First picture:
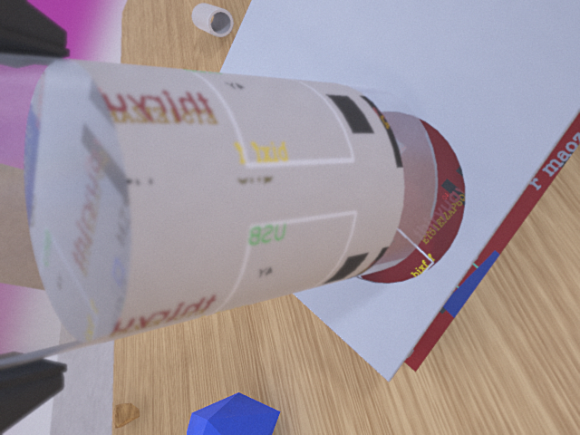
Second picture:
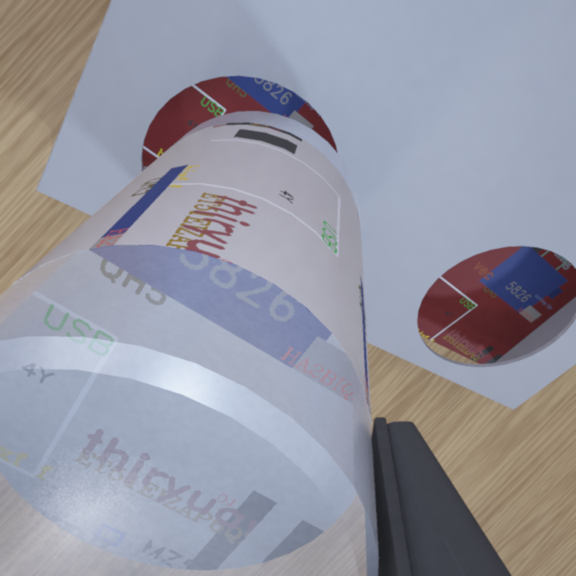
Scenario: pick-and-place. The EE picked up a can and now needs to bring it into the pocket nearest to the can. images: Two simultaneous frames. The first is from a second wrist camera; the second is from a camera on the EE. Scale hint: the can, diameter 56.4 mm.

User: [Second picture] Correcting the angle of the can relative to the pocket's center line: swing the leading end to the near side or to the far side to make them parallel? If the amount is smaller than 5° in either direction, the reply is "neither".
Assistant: near side
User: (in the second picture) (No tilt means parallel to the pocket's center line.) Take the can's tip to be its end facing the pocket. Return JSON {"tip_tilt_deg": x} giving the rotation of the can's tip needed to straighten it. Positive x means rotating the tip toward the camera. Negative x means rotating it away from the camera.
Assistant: {"tip_tilt_deg": 12}
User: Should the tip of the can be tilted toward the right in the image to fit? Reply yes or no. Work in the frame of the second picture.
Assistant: no
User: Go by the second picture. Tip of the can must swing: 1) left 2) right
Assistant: 1
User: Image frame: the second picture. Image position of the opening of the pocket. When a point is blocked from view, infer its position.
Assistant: (241, 174)
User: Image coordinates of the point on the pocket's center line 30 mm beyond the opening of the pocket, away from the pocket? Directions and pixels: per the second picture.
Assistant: (235, 231)
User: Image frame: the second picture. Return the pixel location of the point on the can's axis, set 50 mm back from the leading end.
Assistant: (221, 299)
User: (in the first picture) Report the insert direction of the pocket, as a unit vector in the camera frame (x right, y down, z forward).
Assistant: [0.58, -0.01, 0.81]
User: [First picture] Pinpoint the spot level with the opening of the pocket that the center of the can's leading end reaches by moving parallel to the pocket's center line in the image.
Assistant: (387, 182)
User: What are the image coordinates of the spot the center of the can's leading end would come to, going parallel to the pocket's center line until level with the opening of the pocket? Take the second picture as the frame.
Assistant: (258, 182)
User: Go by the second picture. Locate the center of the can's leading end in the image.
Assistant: (256, 214)
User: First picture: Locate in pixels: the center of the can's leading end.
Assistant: (362, 180)
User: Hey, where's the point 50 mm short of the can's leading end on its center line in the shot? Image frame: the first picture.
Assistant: (229, 191)
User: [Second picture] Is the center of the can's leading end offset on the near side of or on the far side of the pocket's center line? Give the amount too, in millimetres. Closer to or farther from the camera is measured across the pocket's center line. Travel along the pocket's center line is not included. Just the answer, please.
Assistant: far side, 2 mm
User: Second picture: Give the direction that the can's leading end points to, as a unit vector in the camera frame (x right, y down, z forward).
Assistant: [0.09, -0.45, 0.89]
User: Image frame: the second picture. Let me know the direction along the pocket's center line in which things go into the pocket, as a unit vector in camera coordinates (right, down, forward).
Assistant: [-0.01, -0.64, 0.77]
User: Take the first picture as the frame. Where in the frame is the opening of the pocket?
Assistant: (379, 197)
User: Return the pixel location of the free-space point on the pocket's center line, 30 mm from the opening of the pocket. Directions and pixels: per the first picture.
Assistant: (334, 195)
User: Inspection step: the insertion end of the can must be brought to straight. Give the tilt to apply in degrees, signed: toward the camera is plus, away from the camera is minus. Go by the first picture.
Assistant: -13°
